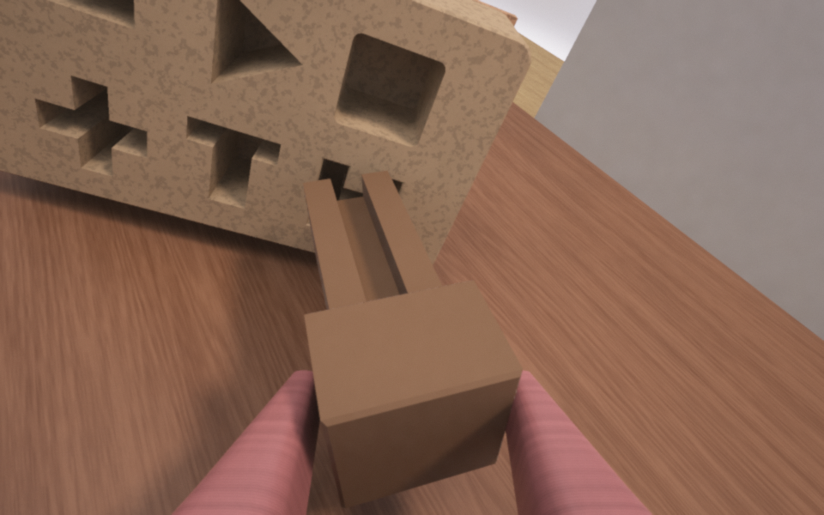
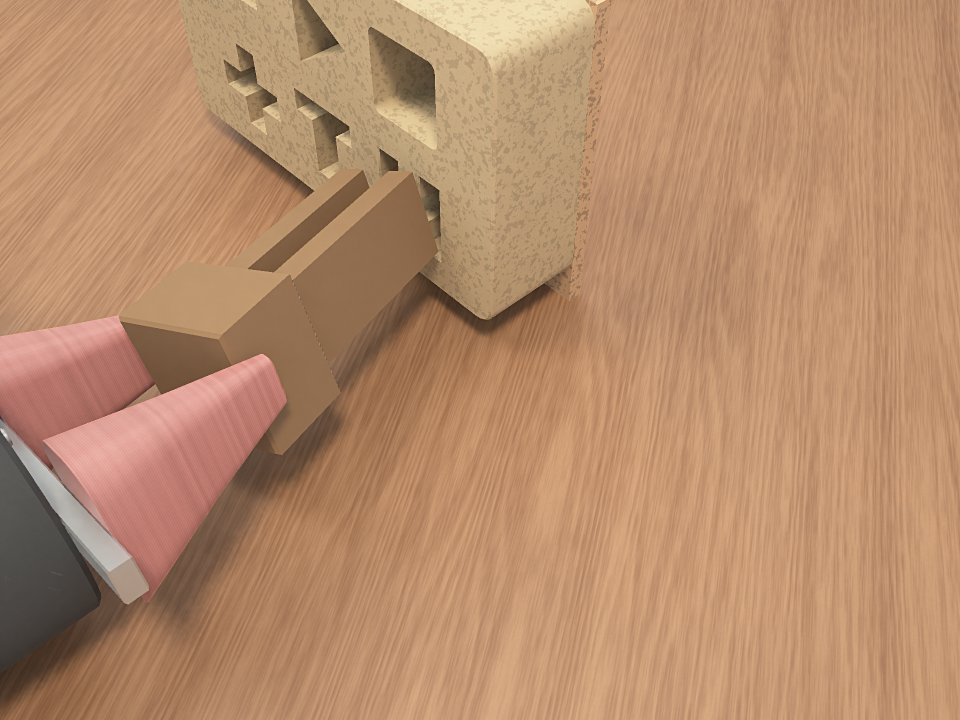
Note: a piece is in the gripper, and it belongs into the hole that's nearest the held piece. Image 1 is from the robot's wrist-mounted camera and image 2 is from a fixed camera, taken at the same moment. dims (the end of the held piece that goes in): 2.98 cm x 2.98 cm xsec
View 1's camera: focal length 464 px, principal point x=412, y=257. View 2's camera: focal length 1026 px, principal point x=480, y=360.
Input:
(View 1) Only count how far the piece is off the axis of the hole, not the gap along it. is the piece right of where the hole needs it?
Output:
no
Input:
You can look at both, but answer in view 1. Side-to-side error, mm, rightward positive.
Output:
-1.3 mm
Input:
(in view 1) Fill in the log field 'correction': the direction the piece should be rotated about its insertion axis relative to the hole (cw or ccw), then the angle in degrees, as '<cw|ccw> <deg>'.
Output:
cw 19
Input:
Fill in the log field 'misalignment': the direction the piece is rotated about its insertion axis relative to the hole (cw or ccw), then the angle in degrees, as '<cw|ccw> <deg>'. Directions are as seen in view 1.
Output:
ccw 19
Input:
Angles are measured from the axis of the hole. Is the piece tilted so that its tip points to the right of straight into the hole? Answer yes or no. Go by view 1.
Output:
no
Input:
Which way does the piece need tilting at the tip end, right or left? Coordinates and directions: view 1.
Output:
Right
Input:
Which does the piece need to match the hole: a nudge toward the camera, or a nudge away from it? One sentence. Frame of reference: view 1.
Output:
It needs a nudge away from the camera.
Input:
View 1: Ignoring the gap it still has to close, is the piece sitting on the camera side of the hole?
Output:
Yes
